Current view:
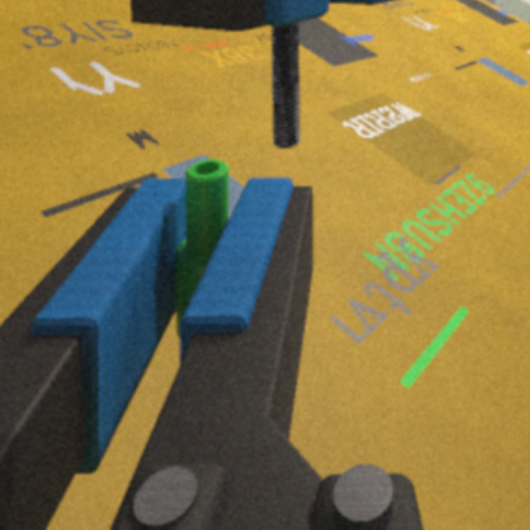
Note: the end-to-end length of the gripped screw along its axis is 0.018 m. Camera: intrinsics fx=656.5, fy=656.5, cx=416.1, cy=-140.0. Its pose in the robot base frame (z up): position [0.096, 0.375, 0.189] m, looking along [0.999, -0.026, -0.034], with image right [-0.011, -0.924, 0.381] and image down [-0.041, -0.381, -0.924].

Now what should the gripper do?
Swing the gripped screw's back end 4 deg away from the camera, pivoting on its tip. Shift the gripped screw 0.0096 m left and 0.0285 m away from the camera. Then slide it straight in.

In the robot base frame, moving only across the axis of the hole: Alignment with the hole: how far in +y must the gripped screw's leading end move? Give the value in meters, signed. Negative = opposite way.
0.0153

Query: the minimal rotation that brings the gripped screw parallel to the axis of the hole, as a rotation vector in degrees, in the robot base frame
[0, 4, -1]

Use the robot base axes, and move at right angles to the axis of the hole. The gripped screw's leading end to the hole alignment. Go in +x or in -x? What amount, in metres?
+x, 0.0252 m

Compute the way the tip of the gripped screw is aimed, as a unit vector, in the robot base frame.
[0.08, -0.37, -0.93]

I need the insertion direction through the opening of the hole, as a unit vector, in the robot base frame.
[0.01, -0.38, -0.93]
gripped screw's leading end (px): (286, 142)
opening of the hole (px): (206, 168)
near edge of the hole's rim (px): (206, 174)
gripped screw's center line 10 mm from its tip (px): (285, 52)
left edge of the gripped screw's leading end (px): (272, 143)
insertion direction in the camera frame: [-0.01, 1.00, 0.05]
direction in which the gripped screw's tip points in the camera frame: [-0.01, 0.99, 0.12]
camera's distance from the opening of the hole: 11.1 cm
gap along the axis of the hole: 0.0164 m
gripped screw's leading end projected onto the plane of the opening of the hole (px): (287, 289)
